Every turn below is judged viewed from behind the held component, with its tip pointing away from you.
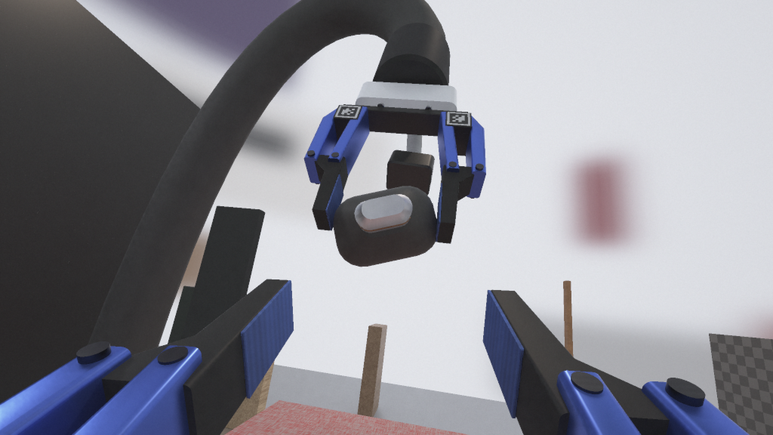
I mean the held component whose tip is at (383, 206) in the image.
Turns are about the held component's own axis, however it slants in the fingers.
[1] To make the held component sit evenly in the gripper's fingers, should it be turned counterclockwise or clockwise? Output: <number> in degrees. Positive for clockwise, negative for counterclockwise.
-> -18.9
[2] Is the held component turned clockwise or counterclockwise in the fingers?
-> clockwise
